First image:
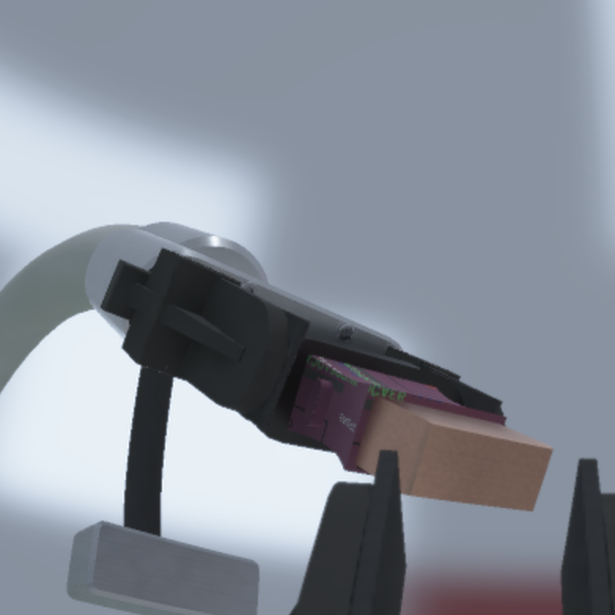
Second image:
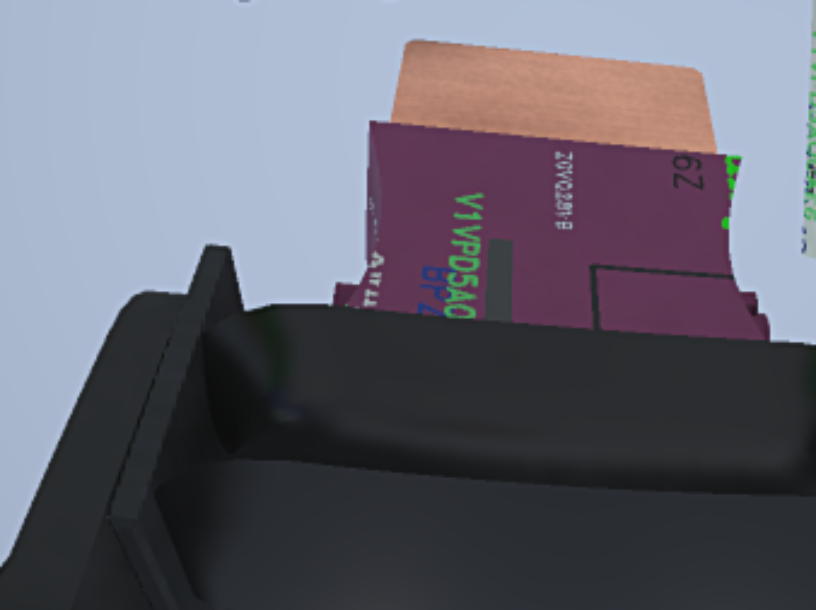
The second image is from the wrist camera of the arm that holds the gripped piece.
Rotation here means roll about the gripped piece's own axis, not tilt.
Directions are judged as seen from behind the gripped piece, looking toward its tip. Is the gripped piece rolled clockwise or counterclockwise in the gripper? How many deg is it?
6° clockwise
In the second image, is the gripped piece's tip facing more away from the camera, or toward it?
away
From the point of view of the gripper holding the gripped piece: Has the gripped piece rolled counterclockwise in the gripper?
no
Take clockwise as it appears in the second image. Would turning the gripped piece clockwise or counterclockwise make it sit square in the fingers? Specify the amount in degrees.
6° counterclockwise
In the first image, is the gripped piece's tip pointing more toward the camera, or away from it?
toward
